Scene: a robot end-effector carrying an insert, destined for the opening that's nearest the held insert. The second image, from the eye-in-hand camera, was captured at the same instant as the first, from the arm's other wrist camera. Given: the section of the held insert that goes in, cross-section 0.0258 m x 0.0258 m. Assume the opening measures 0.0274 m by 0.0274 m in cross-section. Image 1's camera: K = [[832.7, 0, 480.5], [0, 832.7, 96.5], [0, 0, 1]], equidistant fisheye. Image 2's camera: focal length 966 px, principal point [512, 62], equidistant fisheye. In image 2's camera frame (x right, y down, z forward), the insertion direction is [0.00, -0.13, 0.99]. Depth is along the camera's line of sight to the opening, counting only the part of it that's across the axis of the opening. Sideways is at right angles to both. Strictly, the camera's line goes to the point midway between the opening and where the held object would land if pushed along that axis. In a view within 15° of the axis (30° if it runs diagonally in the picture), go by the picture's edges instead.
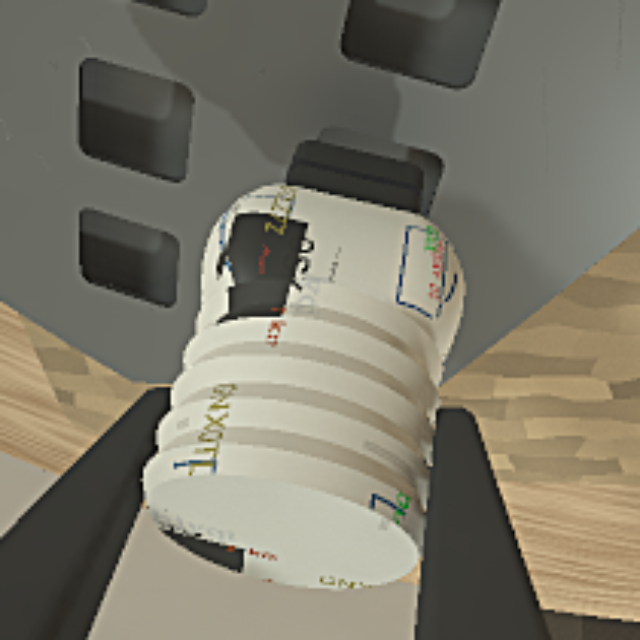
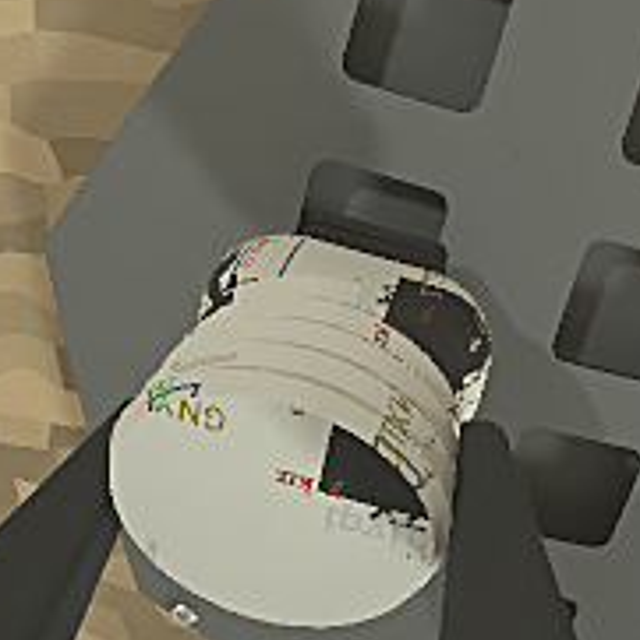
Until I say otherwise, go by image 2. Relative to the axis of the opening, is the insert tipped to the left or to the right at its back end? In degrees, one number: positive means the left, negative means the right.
1
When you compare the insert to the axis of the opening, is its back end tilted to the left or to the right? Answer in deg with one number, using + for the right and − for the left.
-1
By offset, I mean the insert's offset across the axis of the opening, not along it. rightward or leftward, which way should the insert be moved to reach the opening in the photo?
leftward
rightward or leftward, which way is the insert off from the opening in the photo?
rightward
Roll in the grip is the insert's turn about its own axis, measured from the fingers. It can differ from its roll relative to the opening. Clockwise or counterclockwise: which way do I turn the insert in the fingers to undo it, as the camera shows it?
counterclockwise
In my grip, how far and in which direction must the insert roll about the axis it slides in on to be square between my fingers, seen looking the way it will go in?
14° counterclockwise
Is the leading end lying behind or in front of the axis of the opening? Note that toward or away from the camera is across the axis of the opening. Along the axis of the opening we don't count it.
behind
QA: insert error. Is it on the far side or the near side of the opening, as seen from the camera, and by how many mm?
Far side, 4.7 mm
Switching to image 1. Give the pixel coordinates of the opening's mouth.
[371, 189]
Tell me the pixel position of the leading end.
[352, 199]
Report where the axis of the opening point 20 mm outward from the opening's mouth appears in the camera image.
[356, 250]
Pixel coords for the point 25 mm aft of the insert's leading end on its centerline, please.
[333, 284]
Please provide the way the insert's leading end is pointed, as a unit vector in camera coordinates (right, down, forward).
[0.02, -0.52, 0.85]
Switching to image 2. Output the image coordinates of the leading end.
[368, 287]
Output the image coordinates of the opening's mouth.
[365, 239]
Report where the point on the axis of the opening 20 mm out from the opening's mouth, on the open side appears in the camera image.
[349, 275]
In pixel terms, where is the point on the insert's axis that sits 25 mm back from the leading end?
[344, 341]
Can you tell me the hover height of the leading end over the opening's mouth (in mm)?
11.0
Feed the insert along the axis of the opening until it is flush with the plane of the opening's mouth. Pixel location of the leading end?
[375, 267]
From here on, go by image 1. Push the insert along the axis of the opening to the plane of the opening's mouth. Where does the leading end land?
[360, 167]
